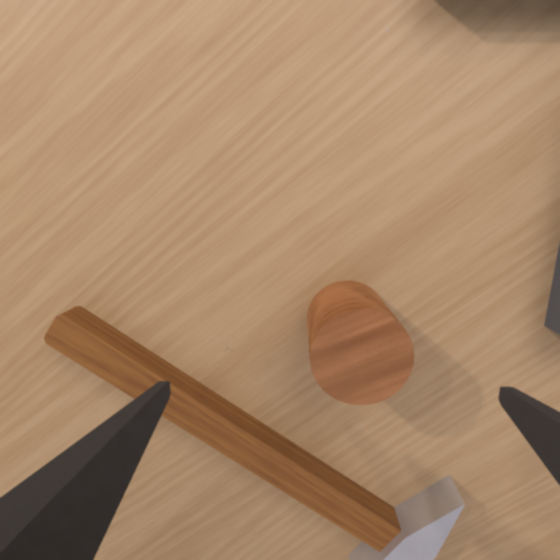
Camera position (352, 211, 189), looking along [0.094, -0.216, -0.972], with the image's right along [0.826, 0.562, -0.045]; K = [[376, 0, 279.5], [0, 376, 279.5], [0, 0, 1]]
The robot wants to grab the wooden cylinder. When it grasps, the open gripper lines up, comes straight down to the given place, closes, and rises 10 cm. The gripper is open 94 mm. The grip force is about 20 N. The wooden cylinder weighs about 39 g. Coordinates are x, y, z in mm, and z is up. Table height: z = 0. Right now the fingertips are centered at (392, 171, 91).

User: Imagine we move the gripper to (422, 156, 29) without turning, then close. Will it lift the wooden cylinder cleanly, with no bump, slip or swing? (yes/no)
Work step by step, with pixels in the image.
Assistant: Open fingertips: (251, 376) and (455, 379)
Their height above the table: 29 mm
Way in: clear.
The fingers overlap it by 20 mm from their tips.
They meet a corner or a slope.
That's too steep for friction to hold.
Answer: no
